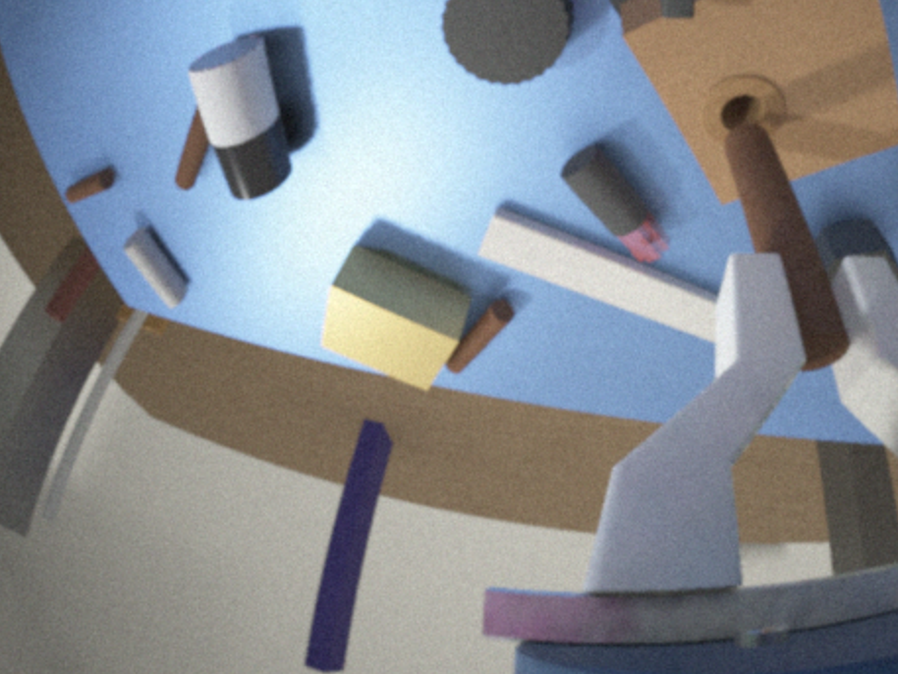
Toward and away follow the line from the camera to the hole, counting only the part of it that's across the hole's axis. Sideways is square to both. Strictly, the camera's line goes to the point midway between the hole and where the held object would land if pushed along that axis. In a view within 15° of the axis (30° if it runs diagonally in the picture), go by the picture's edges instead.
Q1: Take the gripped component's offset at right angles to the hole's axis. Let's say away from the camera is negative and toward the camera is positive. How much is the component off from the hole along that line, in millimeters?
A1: -3 mm
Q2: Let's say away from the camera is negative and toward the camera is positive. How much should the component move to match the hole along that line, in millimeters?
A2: +3 mm
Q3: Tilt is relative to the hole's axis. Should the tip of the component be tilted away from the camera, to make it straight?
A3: No
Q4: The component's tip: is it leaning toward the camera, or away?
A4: away
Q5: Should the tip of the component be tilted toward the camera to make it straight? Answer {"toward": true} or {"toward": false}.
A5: {"toward": true}
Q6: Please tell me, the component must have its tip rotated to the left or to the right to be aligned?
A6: To the right.
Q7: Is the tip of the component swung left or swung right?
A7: It's swung left.
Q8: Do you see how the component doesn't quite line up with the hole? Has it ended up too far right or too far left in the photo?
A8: It's ended up too far left.
